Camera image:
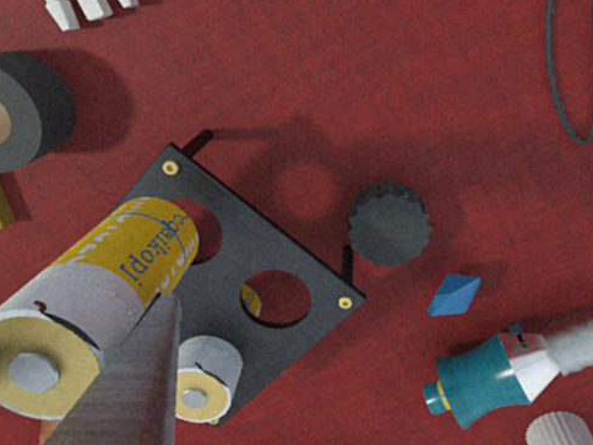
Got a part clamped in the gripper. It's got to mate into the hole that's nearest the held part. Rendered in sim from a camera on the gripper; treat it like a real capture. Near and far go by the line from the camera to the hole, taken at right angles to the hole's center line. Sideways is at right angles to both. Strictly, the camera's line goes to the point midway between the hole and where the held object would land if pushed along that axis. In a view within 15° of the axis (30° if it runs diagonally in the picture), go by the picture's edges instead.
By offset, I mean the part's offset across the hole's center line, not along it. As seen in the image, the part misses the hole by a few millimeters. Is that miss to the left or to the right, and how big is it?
To the left, 6.5 mm

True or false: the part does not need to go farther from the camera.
False

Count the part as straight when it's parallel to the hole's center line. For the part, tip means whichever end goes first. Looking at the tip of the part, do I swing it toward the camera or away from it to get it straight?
Toward
